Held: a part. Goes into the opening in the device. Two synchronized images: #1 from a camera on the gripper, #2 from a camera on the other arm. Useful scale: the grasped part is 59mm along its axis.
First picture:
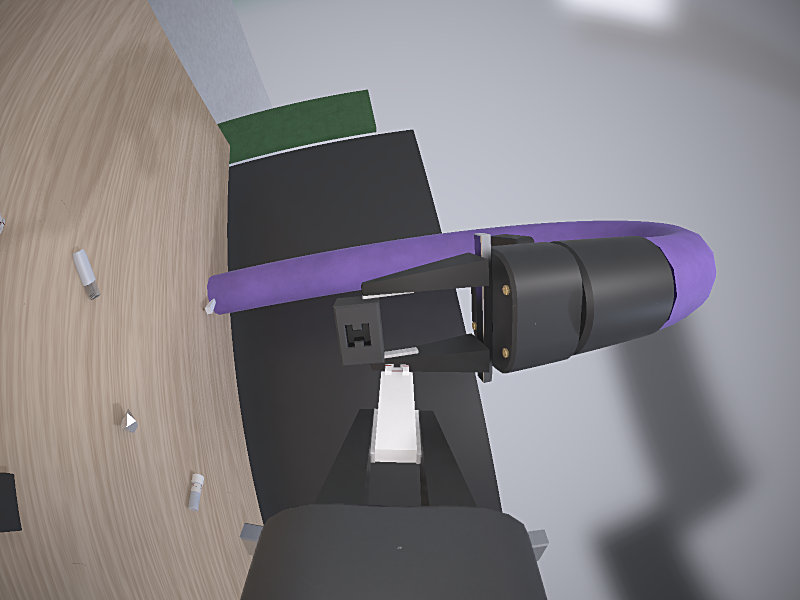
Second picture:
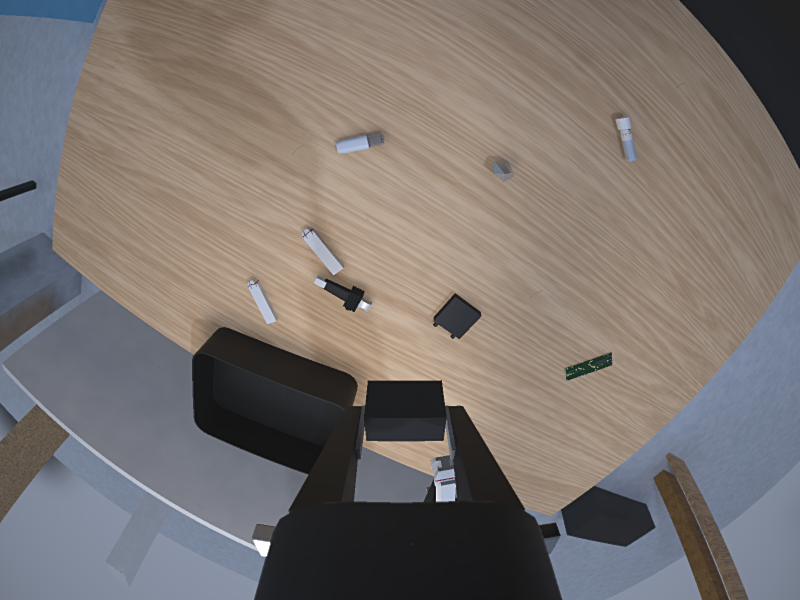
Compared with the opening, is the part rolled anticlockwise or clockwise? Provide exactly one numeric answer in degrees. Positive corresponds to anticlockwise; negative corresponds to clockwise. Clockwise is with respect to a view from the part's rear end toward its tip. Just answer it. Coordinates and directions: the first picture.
-6

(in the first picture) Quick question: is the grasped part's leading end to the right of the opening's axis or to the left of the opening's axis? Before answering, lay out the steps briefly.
Tip at [396, 370], opening at [357, 336]
Gap along the axis ≈ 7.1 mm
Pushed straight in, it lands at [396, 364]
Its miss has a component of 40.1 px to the right
Scale that way ≈ 1.99 px/mm
Offset = 40.1 / 1.99 = 20.2 mm
Answer: right

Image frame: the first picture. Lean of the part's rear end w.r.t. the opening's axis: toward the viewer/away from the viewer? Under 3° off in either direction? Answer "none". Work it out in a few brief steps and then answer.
If it were straight, the part would be seen about 27° from end-on
It's seen about 32° from end-on
Its rear end leans 32 - 27 = 5° away from the viewer, so its tip points toward the viewer
Answer: away

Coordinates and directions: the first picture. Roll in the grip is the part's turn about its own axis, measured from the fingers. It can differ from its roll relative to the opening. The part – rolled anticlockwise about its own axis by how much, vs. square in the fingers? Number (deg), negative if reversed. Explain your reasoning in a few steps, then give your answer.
Across its tip, its midline runs from [389, 370] to [404, 370]
Square in the fingers, that would run from [389, 370] to [404, 370]
So it's rolled about 0°
Answer: 0

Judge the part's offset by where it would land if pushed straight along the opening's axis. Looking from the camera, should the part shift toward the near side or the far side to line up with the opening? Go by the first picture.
Near side

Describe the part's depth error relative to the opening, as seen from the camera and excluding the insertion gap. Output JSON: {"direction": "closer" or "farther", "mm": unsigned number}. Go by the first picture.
{"direction": "farther", "mm": 14.5}

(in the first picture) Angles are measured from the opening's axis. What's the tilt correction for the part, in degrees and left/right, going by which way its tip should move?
2° left

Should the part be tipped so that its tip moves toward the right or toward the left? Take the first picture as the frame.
Its tip should move toward the left.
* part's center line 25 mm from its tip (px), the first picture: [396, 400]
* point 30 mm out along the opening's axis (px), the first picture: [352, 361]
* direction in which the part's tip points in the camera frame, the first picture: [0.00, -0.35, 0.94]
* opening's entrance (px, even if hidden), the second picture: [404, 422]
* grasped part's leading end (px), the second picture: [445, 463]
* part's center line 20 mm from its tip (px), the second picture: [445, 485]
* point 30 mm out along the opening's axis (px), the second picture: [404, 460]
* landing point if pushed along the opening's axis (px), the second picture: [446, 453]

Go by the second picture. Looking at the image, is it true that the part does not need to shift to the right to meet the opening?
Yes

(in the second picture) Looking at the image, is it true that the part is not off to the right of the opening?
No
